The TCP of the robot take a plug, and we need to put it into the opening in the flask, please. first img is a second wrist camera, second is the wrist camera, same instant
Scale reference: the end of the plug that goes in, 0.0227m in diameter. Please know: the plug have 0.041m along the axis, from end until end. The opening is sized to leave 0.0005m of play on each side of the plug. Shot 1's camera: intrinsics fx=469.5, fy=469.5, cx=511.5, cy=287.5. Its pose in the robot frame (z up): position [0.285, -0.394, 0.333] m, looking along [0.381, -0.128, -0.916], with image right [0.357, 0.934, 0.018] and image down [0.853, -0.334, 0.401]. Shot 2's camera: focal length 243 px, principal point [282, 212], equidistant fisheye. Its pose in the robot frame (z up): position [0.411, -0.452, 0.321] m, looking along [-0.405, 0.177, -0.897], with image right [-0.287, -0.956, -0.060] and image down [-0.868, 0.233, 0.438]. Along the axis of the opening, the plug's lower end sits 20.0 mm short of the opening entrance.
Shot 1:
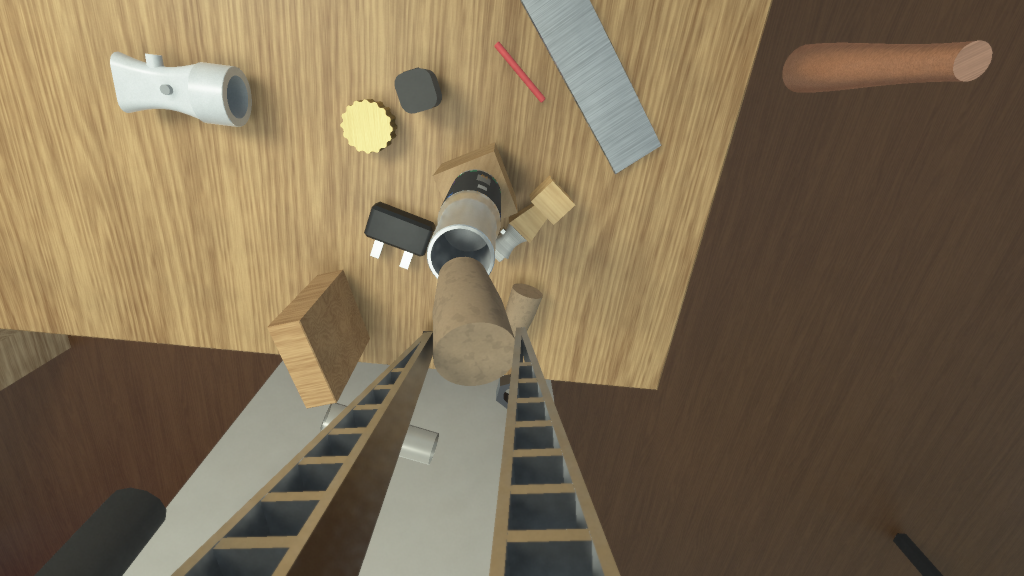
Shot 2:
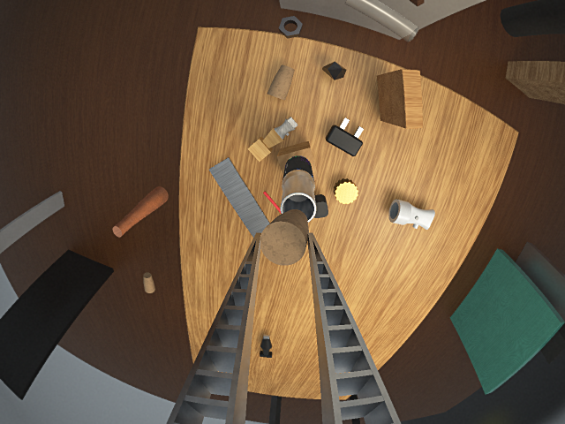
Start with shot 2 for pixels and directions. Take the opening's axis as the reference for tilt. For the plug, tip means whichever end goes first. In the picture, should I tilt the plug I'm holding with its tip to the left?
Yes

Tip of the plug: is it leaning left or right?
Right.

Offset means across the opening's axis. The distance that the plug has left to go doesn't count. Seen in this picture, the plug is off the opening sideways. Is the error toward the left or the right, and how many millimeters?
Toward the left, 2.2 mm

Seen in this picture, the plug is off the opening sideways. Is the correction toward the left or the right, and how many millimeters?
Toward the right, 2.2 mm

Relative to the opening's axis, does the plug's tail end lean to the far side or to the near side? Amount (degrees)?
12° to the near side

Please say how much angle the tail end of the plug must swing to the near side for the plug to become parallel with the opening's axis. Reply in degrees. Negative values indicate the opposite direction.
-12
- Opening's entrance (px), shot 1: [460, 257]
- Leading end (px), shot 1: [462, 277]
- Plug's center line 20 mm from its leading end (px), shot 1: [468, 311]
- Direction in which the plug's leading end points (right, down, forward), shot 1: [-0.18, -0.56, 0.81]
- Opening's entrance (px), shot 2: [298, 209]
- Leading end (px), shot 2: [295, 221]
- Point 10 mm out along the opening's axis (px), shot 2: [298, 215]
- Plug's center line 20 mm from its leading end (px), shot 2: [289, 231]
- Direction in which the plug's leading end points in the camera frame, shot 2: [0.20, -0.24, 0.95]
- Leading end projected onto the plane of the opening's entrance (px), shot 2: [295, 208]
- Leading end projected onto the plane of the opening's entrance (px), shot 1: [466, 258]
